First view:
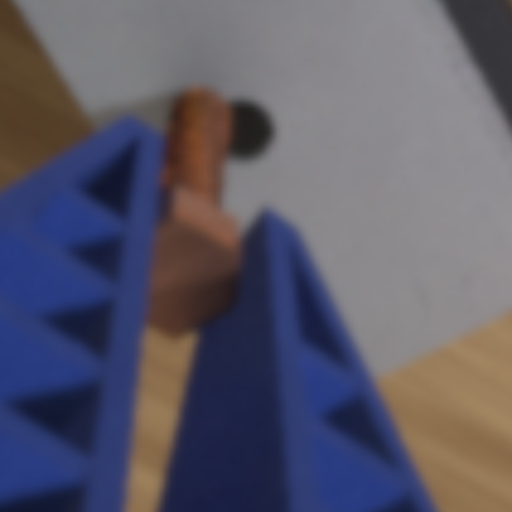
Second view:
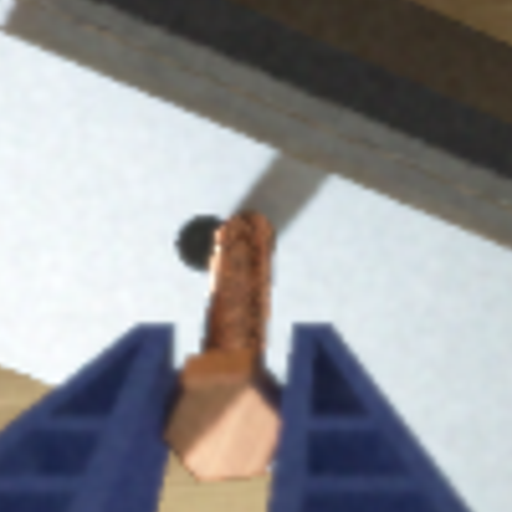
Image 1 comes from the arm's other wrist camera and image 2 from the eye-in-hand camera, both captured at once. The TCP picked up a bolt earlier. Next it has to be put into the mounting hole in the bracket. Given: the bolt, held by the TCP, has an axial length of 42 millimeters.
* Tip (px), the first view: (200, 115)
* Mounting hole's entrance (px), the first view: (241, 131)
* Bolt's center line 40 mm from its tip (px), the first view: (176, 267)
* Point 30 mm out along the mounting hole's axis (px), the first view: (228, 252)
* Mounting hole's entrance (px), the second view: (206, 244)
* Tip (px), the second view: (247, 236)
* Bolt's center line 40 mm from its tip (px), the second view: (225, 419)
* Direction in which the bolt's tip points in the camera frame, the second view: [-0.02, -0.38, 0.93]
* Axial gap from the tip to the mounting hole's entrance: 0.2 mm
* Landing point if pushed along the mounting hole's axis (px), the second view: (247, 235)
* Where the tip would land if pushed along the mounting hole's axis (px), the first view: (200, 114)
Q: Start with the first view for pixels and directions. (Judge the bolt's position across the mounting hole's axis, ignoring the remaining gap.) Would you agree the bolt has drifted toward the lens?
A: Yes
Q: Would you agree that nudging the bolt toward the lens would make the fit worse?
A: Yes
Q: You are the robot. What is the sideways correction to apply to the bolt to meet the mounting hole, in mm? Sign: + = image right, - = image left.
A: +4.1 mm
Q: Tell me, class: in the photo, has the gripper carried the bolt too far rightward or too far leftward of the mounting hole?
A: It has carried it too far leftward.
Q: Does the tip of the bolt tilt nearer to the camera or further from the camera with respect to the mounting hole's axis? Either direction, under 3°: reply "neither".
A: neither
